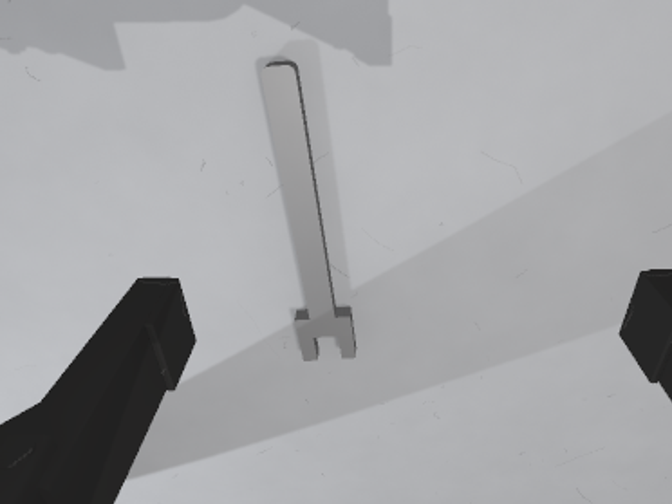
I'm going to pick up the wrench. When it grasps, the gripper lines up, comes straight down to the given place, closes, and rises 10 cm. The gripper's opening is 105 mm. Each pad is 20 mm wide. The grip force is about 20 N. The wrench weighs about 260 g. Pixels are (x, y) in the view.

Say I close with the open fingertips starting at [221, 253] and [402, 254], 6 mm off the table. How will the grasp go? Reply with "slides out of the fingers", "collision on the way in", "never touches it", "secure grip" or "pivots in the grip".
secure grip
